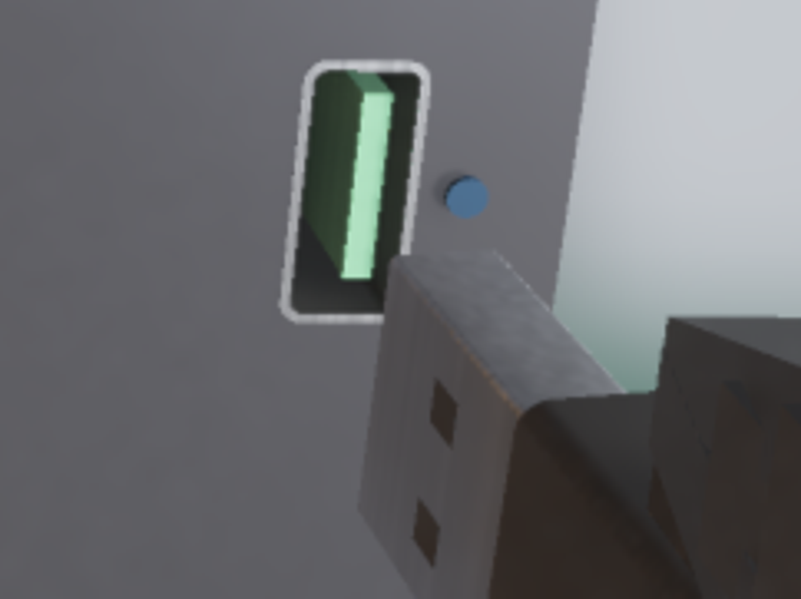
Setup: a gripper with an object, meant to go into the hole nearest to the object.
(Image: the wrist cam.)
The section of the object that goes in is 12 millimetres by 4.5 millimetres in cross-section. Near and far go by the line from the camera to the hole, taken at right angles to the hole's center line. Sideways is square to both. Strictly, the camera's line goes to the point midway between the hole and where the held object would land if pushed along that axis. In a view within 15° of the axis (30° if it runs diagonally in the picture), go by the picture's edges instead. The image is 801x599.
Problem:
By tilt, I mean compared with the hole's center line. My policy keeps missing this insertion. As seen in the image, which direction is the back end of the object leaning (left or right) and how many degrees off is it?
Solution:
Right, 3.3 degrees

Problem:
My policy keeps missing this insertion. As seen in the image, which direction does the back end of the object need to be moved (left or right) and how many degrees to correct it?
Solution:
Left, 3.3 degrees

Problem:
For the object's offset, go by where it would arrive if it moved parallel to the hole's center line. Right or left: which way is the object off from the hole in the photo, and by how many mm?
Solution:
Left, 2 mm

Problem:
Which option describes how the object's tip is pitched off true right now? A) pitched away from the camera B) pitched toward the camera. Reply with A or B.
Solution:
B
